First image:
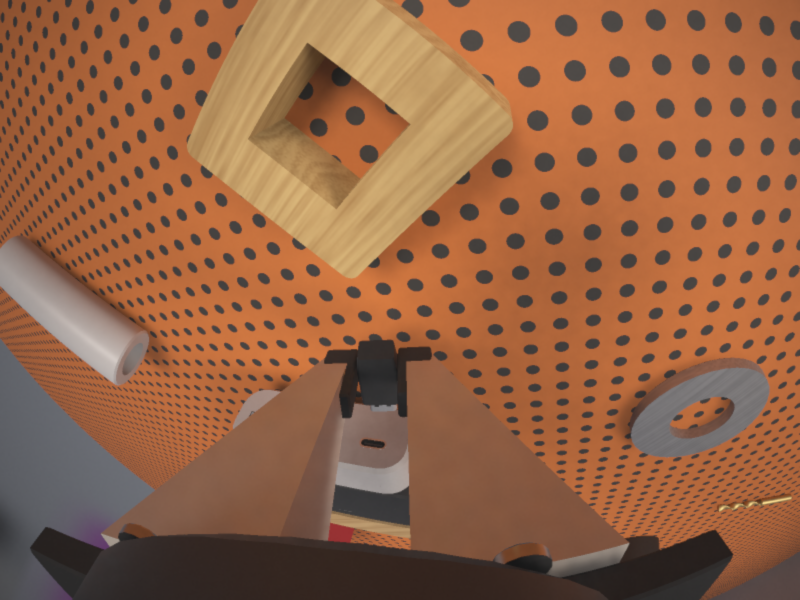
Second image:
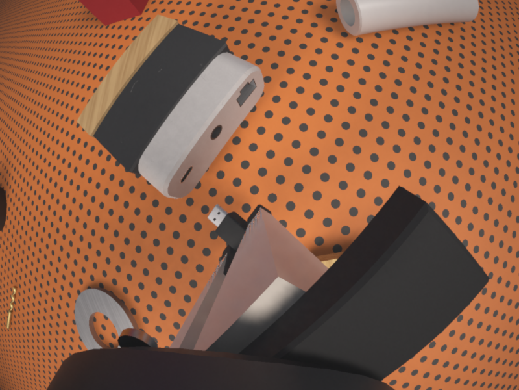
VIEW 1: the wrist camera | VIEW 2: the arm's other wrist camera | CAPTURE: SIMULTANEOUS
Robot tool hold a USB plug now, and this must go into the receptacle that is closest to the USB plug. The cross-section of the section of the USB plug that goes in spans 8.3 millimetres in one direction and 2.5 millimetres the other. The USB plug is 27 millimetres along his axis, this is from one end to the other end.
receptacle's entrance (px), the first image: (372, 443)
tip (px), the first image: (383, 408)
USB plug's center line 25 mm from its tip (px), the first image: (376, 353)
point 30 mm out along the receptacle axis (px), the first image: (355, 392)
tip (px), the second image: (212, 210)
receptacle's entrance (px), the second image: (186, 174)
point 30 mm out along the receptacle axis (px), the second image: (238, 214)
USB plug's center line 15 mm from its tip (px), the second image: (238, 233)
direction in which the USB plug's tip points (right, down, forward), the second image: [-0.77, -0.62, 0.14]
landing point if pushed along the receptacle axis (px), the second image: (182, 186)
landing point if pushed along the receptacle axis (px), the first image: (391, 438)
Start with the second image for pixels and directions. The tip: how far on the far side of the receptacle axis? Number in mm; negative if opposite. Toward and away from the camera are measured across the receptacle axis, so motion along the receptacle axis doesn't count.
4
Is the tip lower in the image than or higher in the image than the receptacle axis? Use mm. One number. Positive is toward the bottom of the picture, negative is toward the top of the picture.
5
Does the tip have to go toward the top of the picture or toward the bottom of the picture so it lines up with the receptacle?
up
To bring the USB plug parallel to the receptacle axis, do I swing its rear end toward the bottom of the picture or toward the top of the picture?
up
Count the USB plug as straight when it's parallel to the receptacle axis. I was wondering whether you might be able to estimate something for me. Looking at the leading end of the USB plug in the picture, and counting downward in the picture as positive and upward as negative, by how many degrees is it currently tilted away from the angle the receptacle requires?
-3°
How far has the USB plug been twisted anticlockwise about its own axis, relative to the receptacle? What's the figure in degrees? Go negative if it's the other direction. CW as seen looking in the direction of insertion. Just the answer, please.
13
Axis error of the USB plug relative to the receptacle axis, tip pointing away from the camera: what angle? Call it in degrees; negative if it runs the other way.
-2
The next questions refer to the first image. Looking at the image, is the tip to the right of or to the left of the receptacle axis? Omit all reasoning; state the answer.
right
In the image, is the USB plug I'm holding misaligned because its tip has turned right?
No
